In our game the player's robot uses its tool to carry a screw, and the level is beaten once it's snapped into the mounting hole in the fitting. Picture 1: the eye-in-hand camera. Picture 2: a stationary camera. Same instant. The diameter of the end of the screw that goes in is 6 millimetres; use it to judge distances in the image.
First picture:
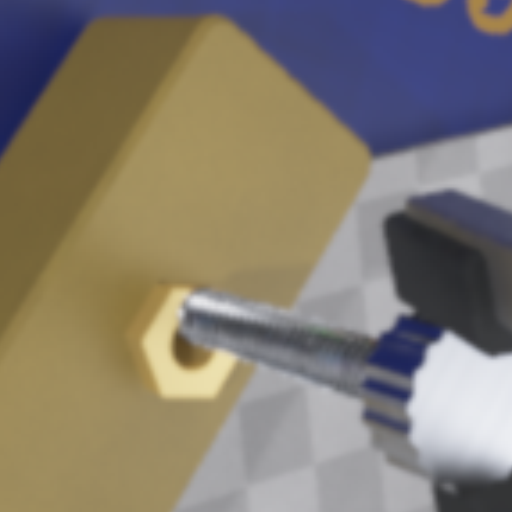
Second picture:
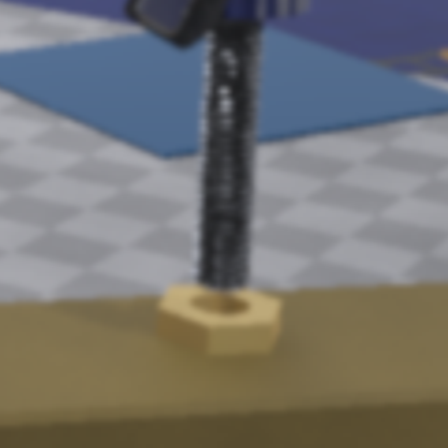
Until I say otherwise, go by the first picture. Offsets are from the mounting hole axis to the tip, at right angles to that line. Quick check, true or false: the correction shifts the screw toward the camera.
False
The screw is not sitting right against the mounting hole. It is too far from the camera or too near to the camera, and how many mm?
Too near to the camera, by 4 mm.
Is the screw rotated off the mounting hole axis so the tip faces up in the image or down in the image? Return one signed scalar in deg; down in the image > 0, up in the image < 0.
0
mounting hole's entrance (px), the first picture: (194, 343)
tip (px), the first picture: (199, 314)
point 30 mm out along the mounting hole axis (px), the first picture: (414, 422)
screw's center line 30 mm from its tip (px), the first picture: (431, 389)
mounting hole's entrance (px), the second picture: (220, 304)
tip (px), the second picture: (220, 283)
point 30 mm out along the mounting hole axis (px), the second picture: (236, 23)
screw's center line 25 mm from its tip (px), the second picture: (234, 45)
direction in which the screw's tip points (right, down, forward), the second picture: [-0.03, 0.98, 0.17]
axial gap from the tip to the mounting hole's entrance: 4 mm
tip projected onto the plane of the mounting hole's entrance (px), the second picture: (217, 320)
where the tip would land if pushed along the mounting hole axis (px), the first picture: (176, 307)
